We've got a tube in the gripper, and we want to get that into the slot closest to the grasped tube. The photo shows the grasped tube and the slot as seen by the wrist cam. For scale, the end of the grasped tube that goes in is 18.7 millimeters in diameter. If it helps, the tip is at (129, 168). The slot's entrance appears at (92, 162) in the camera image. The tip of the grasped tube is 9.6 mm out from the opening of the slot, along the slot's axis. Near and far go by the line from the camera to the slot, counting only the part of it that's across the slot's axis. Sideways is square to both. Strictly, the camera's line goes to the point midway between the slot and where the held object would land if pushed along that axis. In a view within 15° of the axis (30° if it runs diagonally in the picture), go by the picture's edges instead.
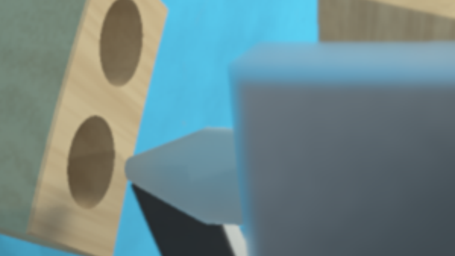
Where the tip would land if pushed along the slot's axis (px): (88, 160)
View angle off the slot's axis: 60.1 deg
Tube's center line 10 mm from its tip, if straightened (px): (174, 177)
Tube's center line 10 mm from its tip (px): (175, 172)
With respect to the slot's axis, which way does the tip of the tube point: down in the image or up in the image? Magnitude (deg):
5.1 deg down
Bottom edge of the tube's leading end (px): (128, 180)
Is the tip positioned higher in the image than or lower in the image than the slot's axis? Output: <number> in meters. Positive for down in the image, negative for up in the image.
0.000
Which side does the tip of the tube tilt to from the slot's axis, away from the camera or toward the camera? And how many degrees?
1.8 deg toward
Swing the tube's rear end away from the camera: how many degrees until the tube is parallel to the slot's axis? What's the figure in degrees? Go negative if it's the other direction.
-1.8
